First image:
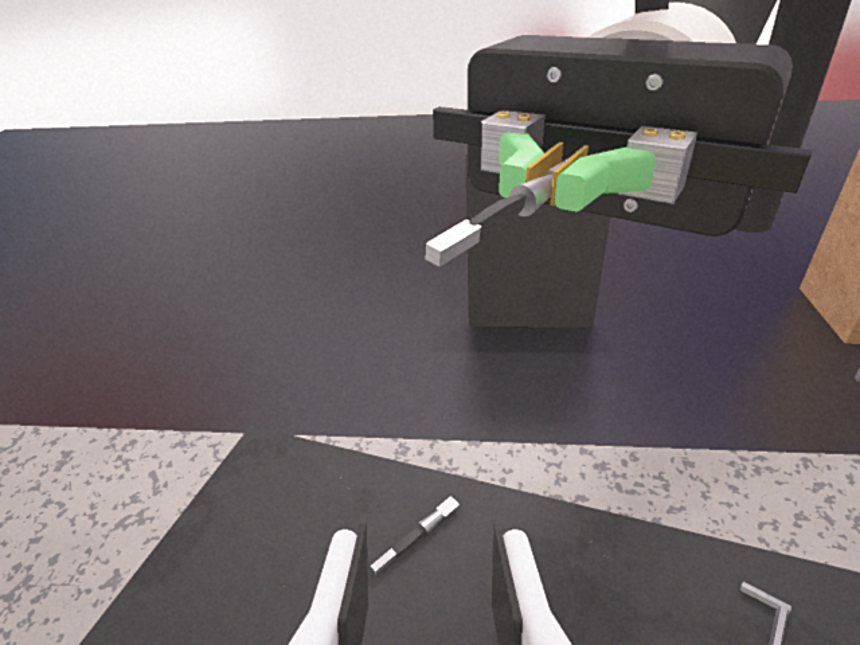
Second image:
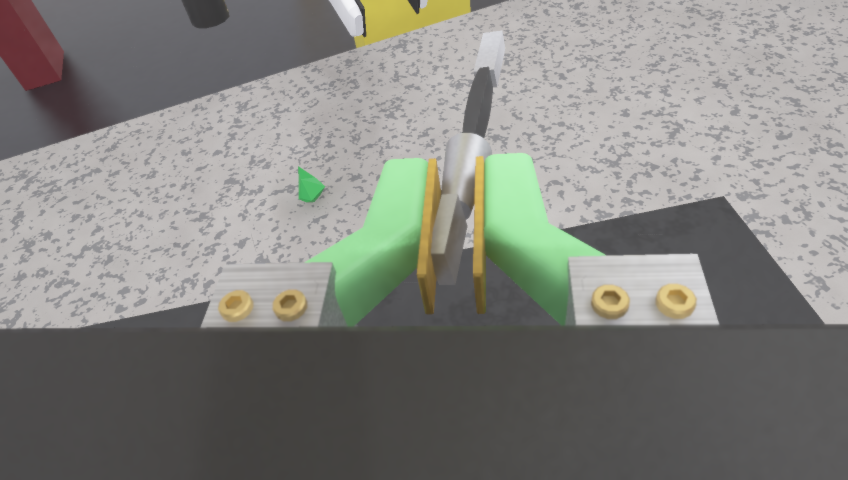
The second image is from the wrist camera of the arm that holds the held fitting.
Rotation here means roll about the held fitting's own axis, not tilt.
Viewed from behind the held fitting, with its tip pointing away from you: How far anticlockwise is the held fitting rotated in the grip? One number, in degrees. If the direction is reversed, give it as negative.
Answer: 7.6
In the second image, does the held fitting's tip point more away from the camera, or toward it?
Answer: Away
